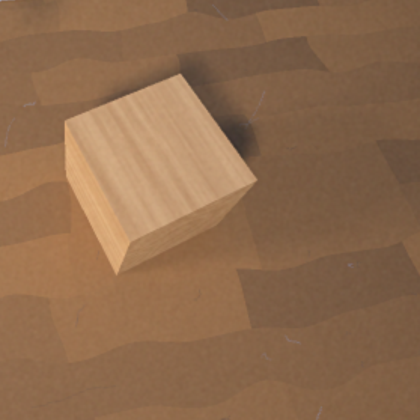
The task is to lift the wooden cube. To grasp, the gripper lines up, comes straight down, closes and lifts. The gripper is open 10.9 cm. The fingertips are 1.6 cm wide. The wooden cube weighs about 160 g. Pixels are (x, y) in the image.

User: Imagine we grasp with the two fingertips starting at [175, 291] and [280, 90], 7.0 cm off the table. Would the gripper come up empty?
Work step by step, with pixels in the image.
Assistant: Way in: clear.
Between the pads: nothing. They close 0.6 cm short of it.
Answer: Yes.
